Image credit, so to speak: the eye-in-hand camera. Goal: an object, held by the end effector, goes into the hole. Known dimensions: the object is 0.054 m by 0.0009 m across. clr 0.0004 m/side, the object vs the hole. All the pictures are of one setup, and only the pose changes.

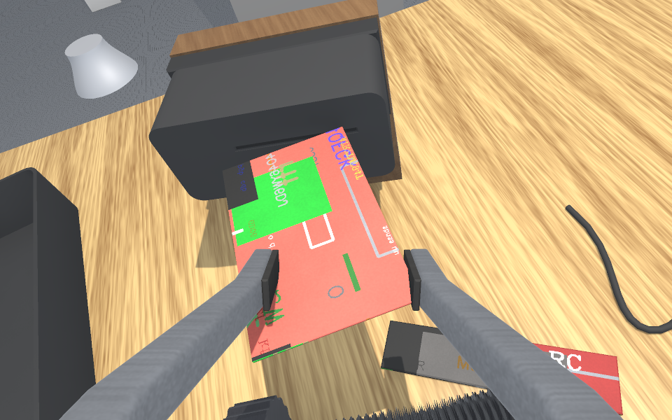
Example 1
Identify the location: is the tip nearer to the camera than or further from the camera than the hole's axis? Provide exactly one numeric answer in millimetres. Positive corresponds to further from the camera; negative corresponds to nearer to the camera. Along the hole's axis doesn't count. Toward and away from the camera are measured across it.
-0.9

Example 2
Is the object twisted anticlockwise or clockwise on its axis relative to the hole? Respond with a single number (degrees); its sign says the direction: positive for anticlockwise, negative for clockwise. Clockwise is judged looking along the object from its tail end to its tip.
1

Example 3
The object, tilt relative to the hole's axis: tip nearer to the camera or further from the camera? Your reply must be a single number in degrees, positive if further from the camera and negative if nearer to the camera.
6

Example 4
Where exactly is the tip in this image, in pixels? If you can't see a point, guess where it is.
(282, 149)

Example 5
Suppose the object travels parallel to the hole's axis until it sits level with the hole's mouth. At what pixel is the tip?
(284, 136)

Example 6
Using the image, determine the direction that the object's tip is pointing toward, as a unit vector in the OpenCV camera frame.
[-0.28, -0.72, 0.64]

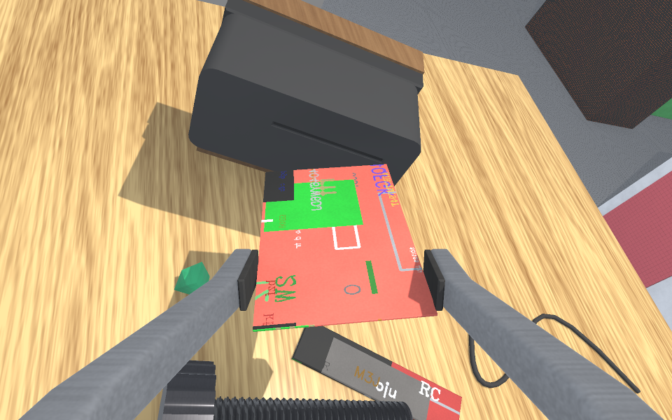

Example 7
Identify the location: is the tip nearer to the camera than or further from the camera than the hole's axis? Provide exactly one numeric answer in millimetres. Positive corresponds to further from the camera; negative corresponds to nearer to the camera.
0.0

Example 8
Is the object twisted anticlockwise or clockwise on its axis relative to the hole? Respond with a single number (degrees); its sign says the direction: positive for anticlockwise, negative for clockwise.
23

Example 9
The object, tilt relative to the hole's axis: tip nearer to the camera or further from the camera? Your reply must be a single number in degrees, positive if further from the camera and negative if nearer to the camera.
16

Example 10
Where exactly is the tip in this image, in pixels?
(326, 168)

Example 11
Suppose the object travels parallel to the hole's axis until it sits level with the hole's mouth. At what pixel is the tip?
(329, 143)

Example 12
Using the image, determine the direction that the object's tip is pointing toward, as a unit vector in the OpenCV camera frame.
[-0.09, -0.59, 0.80]

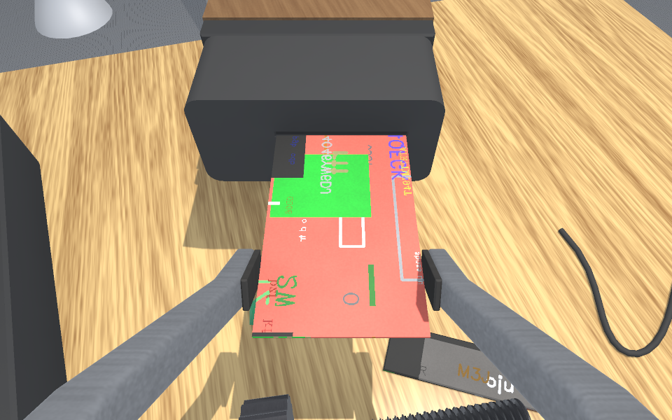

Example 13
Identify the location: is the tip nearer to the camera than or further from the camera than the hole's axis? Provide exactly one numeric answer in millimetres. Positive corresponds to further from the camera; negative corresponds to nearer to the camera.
0.0

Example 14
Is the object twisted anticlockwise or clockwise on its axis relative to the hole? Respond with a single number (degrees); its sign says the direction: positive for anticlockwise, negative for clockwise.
0

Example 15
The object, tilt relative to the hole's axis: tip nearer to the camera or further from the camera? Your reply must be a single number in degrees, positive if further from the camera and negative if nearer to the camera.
0

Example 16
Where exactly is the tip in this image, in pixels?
(341, 135)

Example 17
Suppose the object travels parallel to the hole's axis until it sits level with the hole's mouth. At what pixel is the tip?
(341, 134)

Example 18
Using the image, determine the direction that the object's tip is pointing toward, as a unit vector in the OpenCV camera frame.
[0.00, -0.80, 0.59]

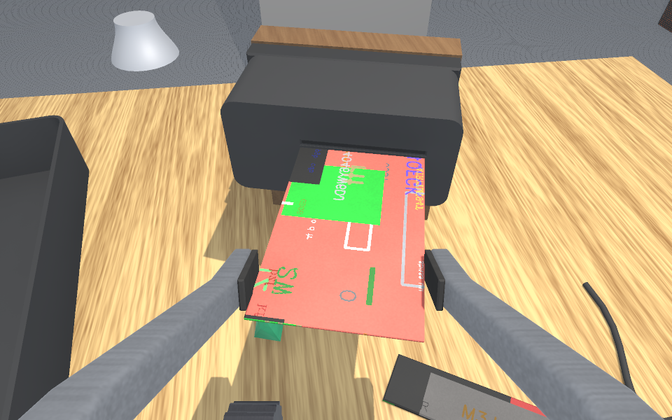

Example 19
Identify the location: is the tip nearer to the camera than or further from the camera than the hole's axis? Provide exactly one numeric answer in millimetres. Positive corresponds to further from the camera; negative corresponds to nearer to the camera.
-0.2

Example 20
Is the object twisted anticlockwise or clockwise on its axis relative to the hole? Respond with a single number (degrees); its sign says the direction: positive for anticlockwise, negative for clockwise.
0

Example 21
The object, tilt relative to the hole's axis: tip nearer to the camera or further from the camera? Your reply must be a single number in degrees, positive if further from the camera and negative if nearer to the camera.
0

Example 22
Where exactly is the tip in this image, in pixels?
(361, 153)

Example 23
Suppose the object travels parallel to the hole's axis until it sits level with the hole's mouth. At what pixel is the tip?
(362, 147)

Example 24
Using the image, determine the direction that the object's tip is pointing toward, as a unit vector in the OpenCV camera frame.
[0.13, -0.69, 0.71]

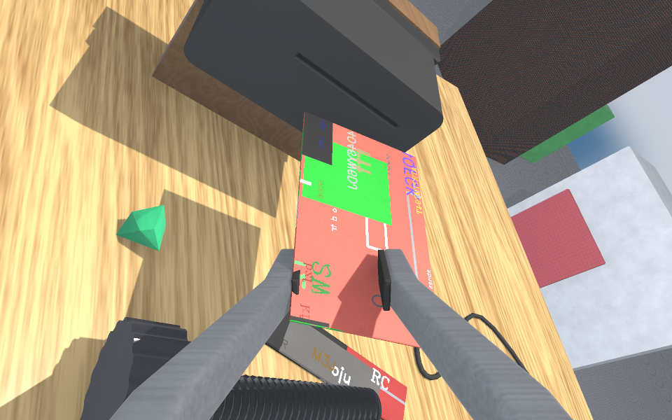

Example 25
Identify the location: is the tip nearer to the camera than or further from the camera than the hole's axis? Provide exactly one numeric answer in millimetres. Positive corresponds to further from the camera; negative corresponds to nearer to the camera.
11.7

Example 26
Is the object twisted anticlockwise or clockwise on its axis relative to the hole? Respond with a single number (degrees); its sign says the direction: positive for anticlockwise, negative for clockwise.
11

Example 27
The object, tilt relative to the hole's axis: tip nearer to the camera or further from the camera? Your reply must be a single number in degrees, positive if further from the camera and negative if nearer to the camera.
-2

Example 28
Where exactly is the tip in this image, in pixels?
(363, 135)

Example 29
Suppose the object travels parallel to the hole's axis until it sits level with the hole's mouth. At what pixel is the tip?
(363, 116)

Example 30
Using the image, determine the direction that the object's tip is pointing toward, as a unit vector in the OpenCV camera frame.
[0.00, -0.80, 0.59]
